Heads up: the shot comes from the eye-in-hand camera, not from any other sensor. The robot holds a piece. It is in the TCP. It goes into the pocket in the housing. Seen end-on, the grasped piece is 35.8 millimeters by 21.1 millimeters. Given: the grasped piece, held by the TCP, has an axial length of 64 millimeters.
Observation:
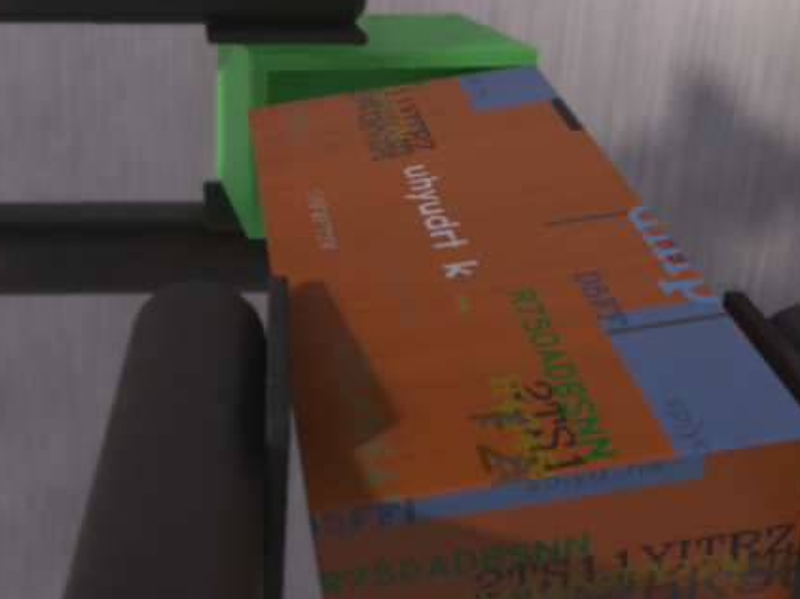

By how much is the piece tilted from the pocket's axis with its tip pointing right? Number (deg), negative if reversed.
+6

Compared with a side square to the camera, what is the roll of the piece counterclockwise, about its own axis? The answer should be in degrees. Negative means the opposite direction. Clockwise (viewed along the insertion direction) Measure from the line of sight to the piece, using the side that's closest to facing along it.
-15

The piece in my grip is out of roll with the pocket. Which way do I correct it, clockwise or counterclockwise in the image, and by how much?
Clockwise, by 10°.

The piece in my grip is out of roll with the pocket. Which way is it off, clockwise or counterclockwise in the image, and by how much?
Counterclockwise, by 10°.

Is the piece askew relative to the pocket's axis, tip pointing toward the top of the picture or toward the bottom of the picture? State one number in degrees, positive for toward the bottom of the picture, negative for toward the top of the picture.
-11

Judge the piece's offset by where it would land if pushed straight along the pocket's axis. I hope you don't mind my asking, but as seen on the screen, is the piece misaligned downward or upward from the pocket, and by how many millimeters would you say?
Upward, 1.9 mm

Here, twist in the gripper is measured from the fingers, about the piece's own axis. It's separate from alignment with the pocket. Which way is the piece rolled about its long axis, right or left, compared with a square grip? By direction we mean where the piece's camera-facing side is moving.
left
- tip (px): [396, 160]
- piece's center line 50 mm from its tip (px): [508, 438]
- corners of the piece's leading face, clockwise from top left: [246, 108], [534, 63], [536, 208], [269, 249]
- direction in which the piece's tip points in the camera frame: [-0.07, -0.46, 0.89]
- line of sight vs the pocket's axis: 24°
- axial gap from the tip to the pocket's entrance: 12.6 mm
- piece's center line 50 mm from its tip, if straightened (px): [582, 338]
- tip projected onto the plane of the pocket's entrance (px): [368, 133]
